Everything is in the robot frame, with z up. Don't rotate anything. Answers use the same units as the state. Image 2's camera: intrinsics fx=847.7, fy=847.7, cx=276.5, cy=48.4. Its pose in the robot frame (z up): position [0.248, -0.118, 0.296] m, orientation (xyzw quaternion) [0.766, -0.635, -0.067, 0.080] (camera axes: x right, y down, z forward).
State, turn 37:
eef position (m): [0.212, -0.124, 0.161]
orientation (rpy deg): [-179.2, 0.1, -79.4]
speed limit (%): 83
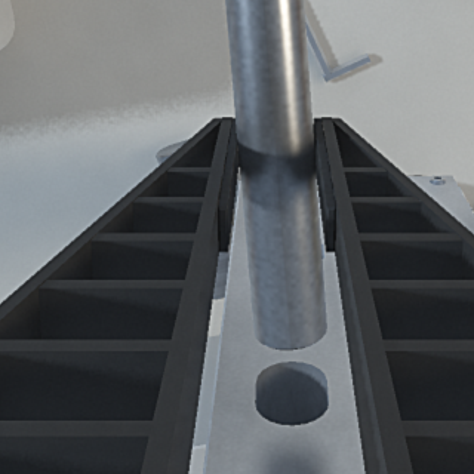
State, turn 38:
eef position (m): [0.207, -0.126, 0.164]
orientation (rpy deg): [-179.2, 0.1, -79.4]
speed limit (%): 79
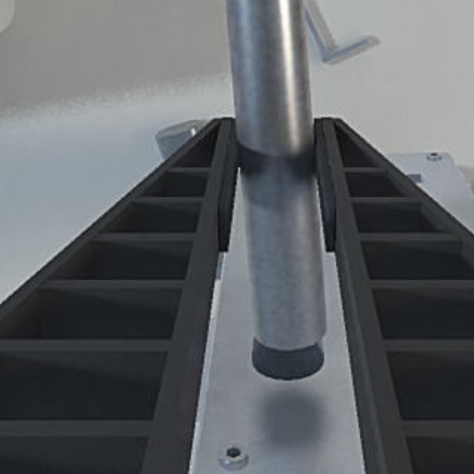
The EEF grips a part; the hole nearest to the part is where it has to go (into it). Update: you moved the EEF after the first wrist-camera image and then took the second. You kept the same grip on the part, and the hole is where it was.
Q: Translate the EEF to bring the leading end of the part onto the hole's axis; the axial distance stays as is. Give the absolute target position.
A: [0.207, -0.125, 0.158]

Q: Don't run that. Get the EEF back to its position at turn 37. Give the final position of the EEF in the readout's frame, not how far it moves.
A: [0.212, -0.124, 0.161]
